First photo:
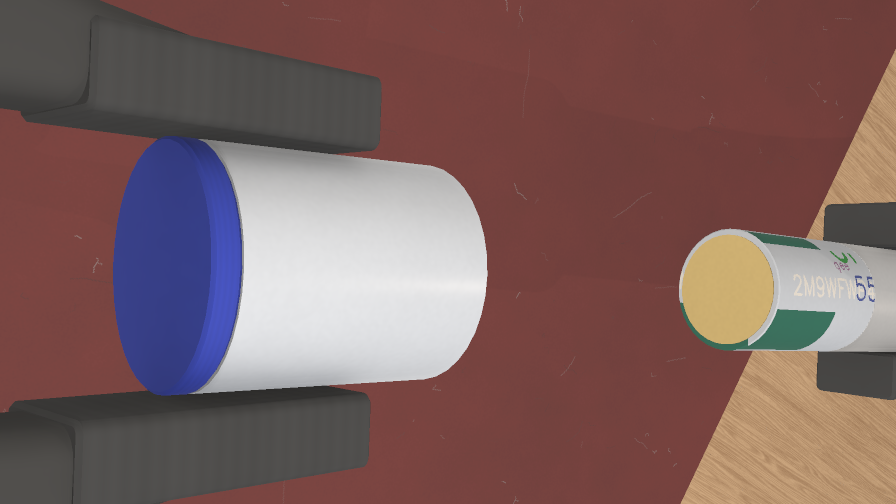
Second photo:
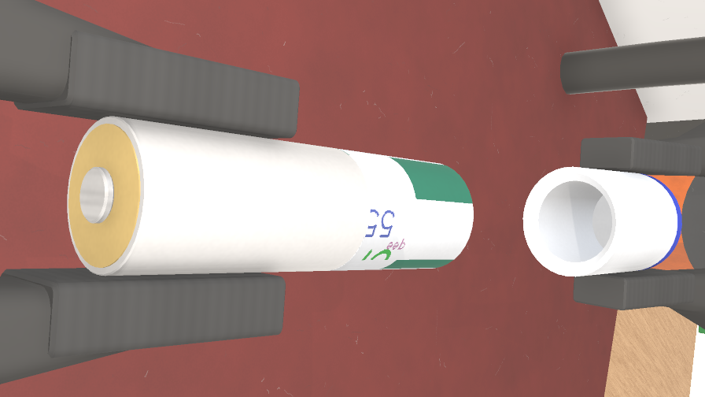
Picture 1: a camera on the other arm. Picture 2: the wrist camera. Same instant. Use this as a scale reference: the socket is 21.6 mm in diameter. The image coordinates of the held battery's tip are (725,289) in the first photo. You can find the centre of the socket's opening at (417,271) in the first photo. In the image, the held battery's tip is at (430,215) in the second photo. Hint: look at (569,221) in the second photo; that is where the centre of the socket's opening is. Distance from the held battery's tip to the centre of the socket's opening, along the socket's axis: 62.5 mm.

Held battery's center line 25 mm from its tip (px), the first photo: (809,295)
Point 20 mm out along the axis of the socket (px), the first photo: (524,274)
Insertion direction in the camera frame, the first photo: [-0.78, -0.03, -0.63]
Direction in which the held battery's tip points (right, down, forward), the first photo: [-0.80, -0.07, -0.59]
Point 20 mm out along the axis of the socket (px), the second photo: (527,221)
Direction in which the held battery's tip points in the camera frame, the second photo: [0.69, 0.05, 0.72]
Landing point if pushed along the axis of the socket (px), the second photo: (588,217)
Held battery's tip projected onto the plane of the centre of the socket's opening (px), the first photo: (441,284)
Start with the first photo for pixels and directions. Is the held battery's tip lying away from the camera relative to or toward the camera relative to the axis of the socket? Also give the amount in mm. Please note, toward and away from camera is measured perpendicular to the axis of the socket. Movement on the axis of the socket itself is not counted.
5 mm toward
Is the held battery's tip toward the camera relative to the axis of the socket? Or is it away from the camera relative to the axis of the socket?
Toward
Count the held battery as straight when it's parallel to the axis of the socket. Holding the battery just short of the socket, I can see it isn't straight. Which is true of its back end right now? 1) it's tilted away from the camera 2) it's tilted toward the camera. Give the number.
2
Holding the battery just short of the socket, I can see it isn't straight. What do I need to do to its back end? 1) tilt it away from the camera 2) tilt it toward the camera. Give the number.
1
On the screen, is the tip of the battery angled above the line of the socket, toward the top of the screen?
Yes
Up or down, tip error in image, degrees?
Up 2°
